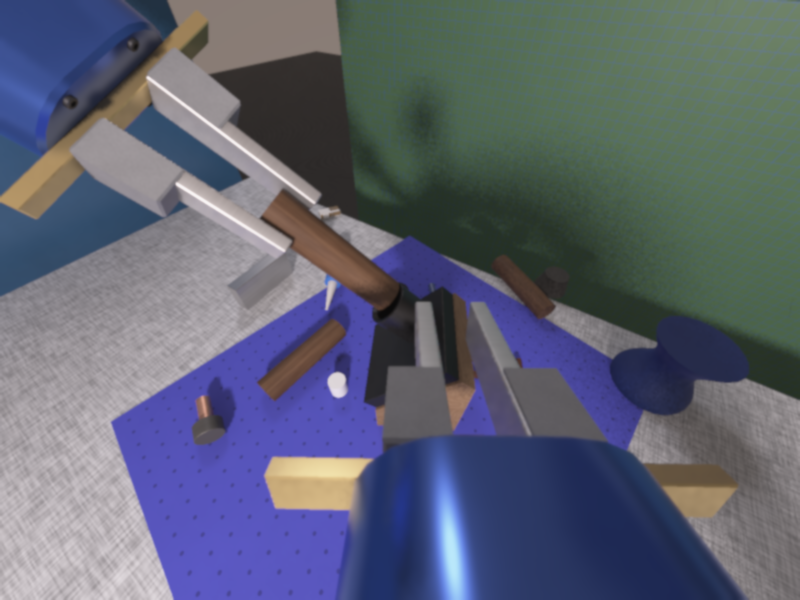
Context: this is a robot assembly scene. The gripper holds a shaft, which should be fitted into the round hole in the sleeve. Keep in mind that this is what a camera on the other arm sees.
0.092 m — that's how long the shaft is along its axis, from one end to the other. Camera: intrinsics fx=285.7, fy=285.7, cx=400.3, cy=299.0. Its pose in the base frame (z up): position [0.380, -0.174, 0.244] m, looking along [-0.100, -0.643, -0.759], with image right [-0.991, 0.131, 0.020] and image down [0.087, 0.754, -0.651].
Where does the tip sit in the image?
(386, 295)

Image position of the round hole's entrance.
(386, 302)

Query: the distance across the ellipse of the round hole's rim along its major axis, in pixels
35

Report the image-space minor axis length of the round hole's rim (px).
17

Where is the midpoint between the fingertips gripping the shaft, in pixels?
(298, 227)

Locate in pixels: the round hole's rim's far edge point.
(380, 297)

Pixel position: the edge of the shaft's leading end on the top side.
(396, 281)

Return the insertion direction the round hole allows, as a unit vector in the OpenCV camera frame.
[0.71, 0.49, 0.51]

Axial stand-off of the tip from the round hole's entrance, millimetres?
2 mm

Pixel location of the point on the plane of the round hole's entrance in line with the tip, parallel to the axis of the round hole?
(389, 296)

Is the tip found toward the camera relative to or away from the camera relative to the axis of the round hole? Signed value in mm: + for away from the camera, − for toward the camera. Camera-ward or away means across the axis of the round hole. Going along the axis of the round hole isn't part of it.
1

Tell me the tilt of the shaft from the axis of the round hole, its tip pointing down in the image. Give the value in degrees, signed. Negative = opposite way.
3

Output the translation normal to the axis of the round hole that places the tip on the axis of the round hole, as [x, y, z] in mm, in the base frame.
[2.3, 3.7, -1.6]

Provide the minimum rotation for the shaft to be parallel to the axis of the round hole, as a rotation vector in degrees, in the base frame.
[-1, 2, 2]

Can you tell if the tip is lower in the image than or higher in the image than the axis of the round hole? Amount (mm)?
4 mm higher

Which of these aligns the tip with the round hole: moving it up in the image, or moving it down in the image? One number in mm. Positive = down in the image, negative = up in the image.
4

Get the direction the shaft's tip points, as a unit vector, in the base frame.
[-0.69, 0.18, -0.71]
